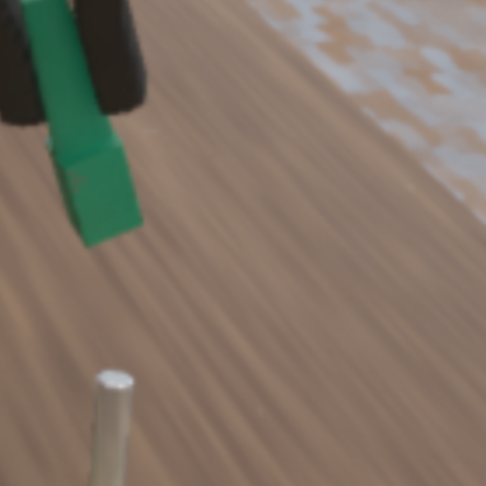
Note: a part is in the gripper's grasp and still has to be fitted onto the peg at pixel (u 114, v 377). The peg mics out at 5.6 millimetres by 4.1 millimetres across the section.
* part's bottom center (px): [106, 222]
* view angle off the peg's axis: 57°
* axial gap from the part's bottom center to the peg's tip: 9 mm
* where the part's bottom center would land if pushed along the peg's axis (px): [103, 266]
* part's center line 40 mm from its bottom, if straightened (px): [121, 4]
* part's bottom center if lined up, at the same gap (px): [118, 331]
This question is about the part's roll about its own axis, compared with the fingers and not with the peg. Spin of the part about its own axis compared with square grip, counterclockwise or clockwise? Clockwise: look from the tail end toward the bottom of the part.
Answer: counterclockwise
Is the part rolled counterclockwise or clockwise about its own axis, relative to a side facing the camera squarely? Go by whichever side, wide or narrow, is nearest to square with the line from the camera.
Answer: counterclockwise
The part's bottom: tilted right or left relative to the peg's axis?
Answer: right
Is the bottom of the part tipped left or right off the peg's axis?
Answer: right
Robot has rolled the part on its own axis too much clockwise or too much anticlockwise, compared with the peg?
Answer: anticlockwise
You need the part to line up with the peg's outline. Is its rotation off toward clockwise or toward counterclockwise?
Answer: It's off toward counterclockwise.
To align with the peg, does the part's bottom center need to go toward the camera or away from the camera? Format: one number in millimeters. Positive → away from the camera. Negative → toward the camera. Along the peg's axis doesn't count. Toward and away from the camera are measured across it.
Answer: -35
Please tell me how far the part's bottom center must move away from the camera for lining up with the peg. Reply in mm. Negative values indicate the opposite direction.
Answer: -35
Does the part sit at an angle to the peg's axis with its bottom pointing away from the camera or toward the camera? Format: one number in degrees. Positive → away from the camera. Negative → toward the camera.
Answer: 14
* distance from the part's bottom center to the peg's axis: 35 mm
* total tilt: 20°
